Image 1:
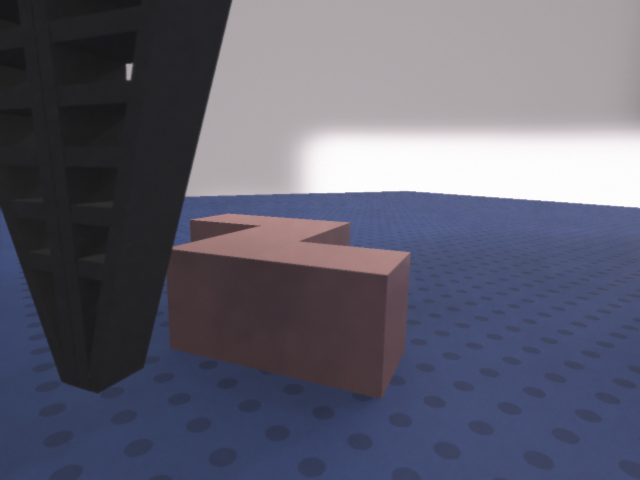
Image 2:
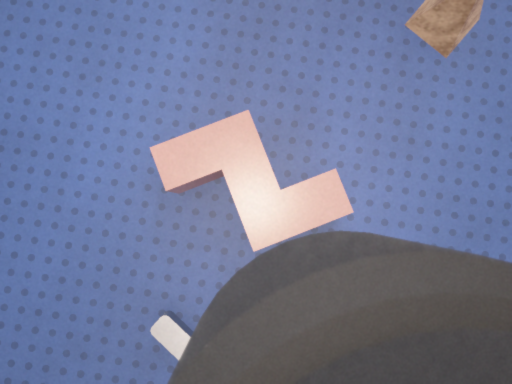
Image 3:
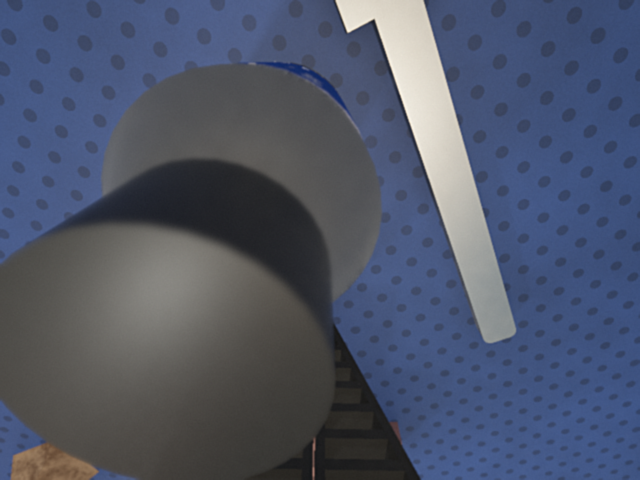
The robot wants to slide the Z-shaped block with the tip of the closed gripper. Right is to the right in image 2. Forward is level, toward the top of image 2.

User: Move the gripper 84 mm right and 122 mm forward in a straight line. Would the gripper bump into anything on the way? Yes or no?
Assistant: Yes
